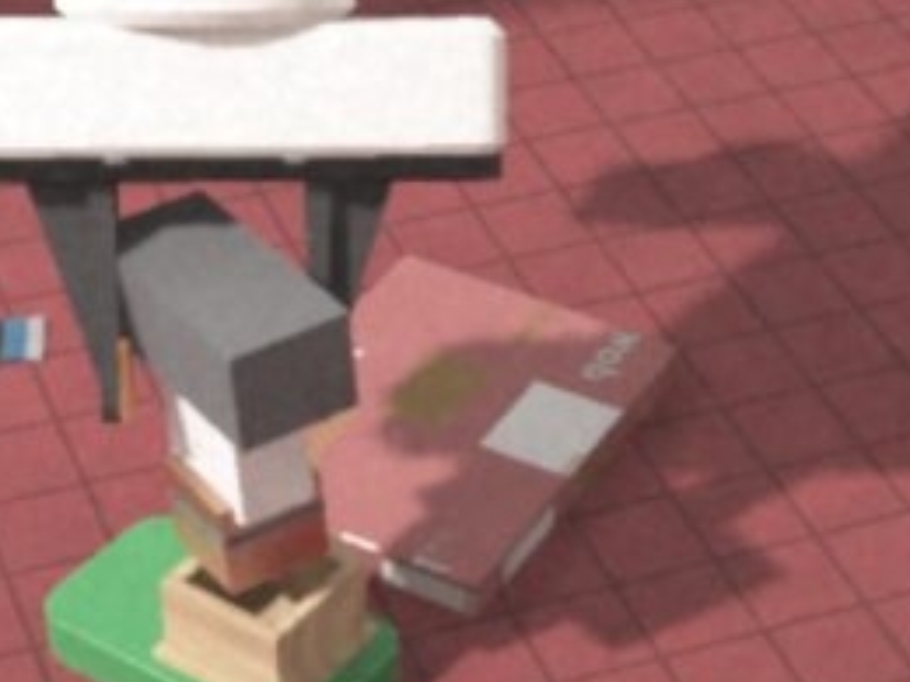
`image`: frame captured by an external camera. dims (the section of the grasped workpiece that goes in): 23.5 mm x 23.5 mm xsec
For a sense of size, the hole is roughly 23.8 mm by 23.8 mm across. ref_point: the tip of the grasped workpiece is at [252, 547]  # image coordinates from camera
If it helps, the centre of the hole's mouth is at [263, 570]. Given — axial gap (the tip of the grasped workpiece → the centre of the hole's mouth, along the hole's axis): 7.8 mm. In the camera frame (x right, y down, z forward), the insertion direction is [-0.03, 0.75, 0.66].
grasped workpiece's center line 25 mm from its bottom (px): [239, 450]
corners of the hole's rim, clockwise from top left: [183, 579], [254, 519], [342, 562], [273, 624]
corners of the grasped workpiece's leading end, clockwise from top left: [180, 542], [272, 502], [326, 553], [232, 595]
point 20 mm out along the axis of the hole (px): [260, 498]
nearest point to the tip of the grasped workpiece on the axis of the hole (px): [262, 542]
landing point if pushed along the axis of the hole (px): [254, 575]
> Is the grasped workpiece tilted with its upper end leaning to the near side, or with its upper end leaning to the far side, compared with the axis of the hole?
far side
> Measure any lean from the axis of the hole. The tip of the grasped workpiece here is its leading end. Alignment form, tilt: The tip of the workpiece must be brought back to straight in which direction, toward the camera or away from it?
The tip must be brought back 3° away from the camera.
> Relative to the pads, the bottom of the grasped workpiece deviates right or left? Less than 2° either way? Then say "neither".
right
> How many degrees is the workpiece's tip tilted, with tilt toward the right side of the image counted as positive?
4°
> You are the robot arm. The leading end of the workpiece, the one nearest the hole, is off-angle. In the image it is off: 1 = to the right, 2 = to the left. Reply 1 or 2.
1
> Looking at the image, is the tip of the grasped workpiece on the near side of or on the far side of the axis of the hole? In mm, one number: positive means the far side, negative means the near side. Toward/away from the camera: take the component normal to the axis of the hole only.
-1.4
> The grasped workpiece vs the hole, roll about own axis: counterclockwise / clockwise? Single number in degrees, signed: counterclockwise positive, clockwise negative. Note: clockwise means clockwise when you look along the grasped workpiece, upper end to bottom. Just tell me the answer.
-21
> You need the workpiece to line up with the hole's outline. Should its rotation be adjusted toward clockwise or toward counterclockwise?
It should be adjusted toward counterclockwise.
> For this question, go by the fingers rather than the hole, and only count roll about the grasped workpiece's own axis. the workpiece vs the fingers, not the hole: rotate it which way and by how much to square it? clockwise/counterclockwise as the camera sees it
clockwise, 31°
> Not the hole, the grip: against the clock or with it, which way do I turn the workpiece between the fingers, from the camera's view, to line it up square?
with
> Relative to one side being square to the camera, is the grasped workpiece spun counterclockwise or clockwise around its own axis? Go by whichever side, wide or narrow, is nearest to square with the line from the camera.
counterclockwise
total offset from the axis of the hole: 2.5 mm
